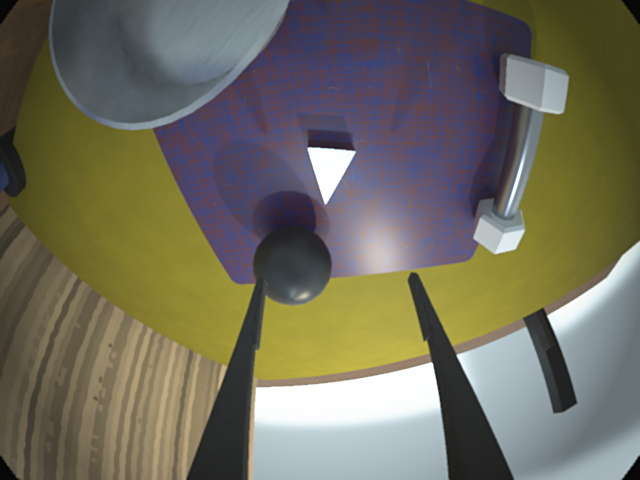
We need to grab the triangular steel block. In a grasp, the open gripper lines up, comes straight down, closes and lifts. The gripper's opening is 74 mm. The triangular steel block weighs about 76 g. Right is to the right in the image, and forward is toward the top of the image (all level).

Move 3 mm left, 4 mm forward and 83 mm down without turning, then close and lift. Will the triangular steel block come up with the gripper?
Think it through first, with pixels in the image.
Open fingertips: [277, 185] and [375, 184]
Their height above the table: 4 mm
Way in: clear.
The fingers overlap it by 10 mm from their tips.
Width at the pads: 9 mm
Once gripped, the pads press on it about 20° from head-on.
Weight: about 76 g
Center of mass: [329, 164], 18 mm horizontally from the middle of where it's gripped
The pads can hold that.
Answer: Yes

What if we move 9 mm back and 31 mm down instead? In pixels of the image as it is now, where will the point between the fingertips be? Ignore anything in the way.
[334, 246]

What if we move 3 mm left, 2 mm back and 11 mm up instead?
[333, 300]
